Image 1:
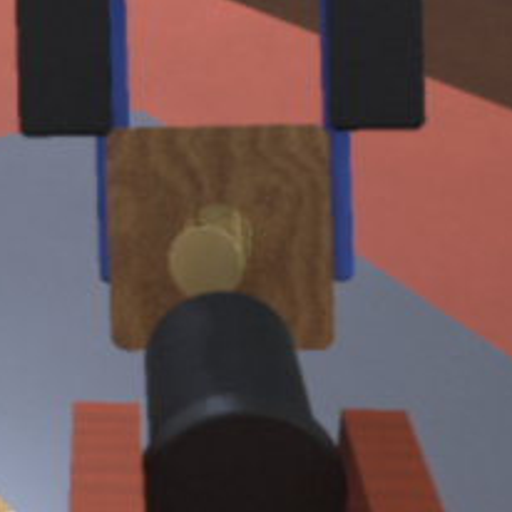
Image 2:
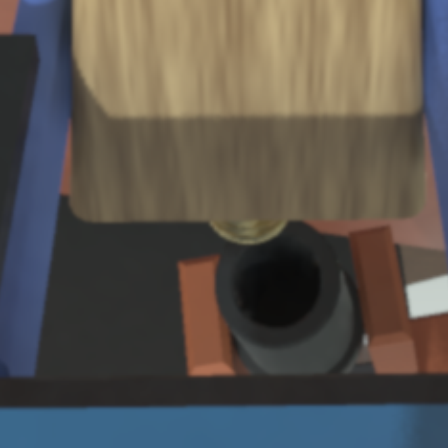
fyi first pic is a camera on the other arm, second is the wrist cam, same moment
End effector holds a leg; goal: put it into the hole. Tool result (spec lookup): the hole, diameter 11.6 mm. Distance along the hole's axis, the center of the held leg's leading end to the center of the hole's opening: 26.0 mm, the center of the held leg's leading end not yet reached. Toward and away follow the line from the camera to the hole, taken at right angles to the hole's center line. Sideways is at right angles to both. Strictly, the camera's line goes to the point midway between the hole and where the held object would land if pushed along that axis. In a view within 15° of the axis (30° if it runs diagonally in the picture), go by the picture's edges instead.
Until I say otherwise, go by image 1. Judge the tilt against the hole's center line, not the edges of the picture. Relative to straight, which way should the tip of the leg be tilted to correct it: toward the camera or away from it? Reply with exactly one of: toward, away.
away

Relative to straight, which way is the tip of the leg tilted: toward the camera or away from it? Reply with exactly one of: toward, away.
toward

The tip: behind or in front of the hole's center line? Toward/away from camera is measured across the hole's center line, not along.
behind

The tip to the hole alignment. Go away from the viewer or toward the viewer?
toward

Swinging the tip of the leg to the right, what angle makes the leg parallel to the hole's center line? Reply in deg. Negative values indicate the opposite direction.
7

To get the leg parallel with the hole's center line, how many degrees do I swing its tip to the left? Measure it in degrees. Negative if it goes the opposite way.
-7

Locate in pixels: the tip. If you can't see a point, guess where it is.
[205, 263]

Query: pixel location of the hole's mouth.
[219, 357]

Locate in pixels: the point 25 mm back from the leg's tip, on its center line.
[220, 234]

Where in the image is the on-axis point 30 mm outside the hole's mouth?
[201, 238]

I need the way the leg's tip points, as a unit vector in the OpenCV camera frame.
[-0.12, -0.01, -0.99]

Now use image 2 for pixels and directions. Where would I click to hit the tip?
[248, 206]

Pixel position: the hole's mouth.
[276, 279]

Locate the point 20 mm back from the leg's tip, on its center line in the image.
[247, 90]

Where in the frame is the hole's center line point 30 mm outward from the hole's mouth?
[241, 210]

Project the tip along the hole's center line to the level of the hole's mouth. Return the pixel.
[277, 266]

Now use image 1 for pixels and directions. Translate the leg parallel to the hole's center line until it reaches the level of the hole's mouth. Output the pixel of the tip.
[222, 370]
